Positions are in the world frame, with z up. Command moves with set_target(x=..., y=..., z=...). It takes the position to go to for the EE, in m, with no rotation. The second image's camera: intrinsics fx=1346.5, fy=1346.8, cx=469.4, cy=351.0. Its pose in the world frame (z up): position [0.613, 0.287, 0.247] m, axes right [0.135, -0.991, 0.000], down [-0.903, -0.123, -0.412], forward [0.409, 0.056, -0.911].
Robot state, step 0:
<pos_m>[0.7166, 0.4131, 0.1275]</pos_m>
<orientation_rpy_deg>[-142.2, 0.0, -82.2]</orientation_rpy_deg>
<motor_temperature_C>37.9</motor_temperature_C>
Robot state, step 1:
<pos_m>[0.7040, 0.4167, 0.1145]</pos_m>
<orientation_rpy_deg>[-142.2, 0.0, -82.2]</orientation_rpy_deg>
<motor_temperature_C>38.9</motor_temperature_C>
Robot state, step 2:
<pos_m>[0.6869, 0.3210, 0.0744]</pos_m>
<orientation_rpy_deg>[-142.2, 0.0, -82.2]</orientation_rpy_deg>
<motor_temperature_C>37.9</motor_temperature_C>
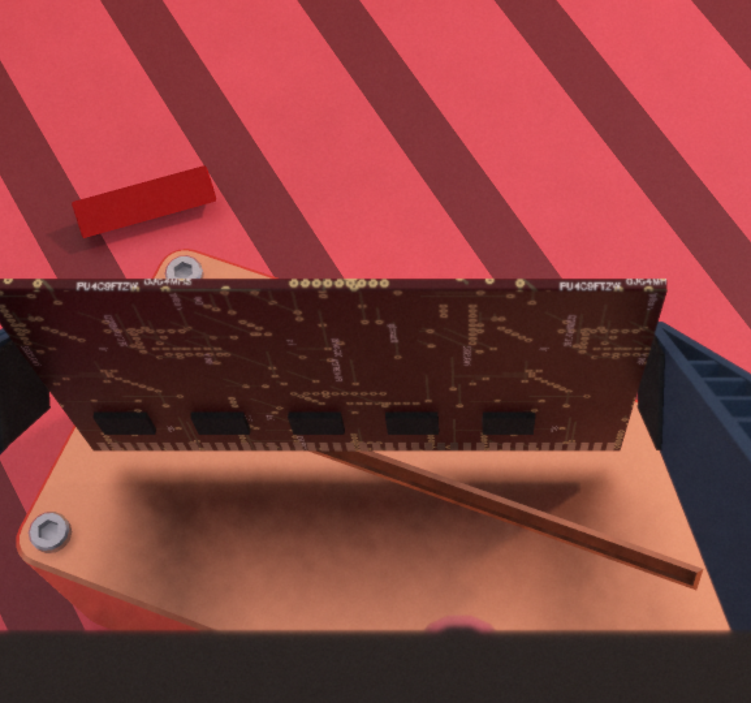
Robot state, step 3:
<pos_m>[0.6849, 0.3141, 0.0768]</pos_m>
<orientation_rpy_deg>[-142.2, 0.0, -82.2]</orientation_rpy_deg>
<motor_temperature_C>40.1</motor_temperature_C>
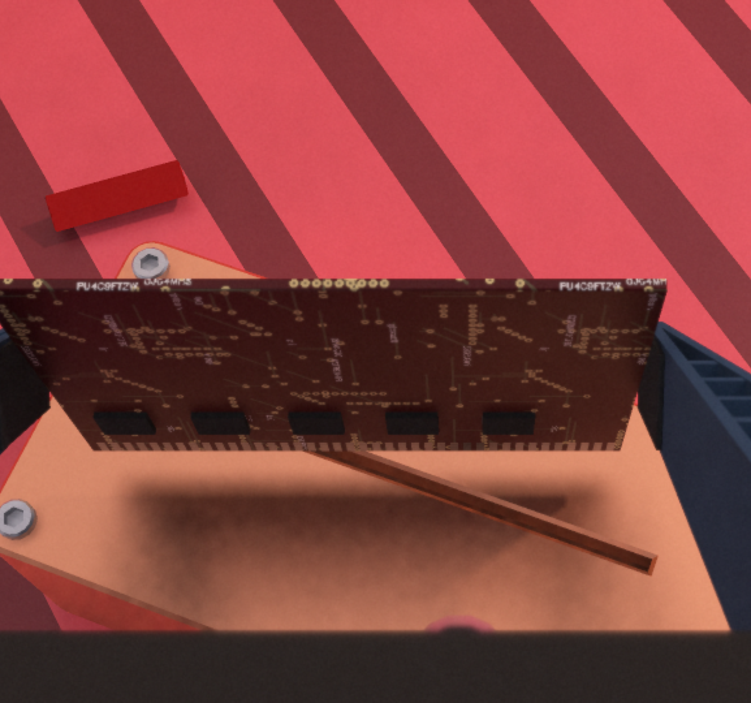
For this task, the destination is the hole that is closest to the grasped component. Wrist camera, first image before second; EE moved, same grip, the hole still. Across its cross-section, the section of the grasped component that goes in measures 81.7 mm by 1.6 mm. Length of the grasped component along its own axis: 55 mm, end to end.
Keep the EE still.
set_target(x=0.6849, y=0.3141, z=0.0768)
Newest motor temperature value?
40.1 C
